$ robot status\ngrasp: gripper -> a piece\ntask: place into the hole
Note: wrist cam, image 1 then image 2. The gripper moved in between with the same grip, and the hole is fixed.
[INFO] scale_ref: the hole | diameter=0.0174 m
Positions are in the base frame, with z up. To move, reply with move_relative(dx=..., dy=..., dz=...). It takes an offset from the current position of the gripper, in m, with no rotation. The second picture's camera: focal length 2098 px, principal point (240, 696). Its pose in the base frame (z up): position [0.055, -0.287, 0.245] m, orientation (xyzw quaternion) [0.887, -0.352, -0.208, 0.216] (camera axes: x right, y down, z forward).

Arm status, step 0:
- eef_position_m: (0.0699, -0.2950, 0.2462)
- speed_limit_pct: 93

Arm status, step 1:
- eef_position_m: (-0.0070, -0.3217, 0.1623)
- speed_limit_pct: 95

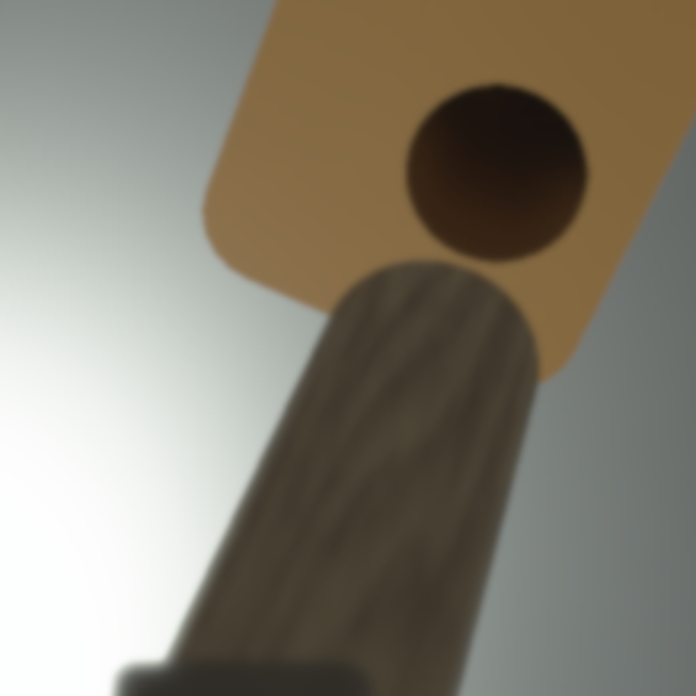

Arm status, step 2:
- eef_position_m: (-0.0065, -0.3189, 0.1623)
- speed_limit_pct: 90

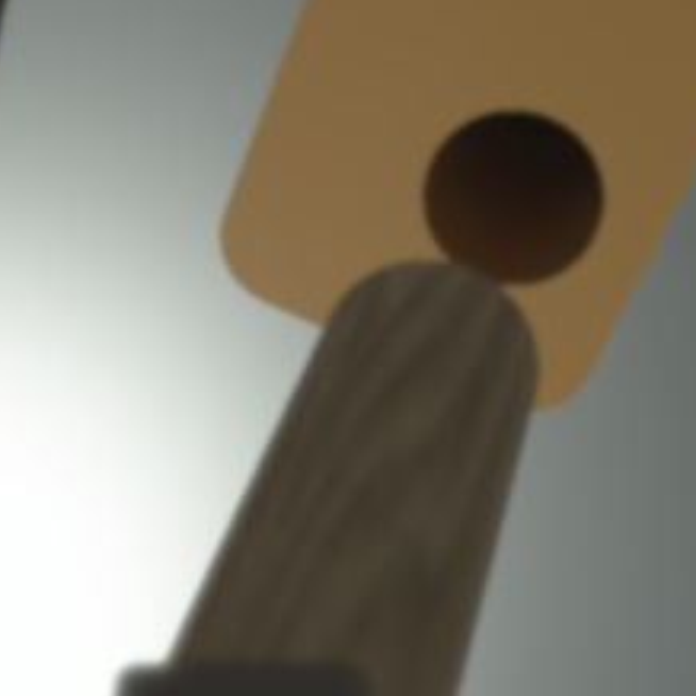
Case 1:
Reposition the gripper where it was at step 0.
move_relative(dx=0.0764, dy=0.0239, dz=0.0839)
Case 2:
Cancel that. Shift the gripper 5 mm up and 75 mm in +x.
move_relative(dx=0.0750, dy=0.0000, dz=0.0050)
